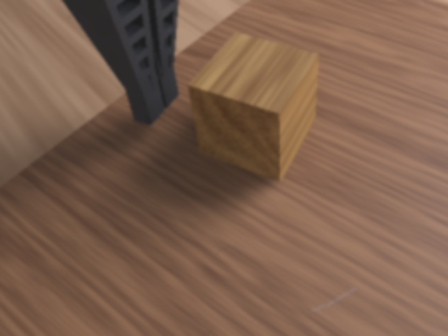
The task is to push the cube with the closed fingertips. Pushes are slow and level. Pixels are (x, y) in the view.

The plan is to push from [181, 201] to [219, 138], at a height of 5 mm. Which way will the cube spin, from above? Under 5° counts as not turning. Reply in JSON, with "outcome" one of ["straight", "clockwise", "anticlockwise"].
{"outcome": "clockwise"}

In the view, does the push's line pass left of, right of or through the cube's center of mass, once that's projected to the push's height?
Left of it

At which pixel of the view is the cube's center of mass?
[257, 104]
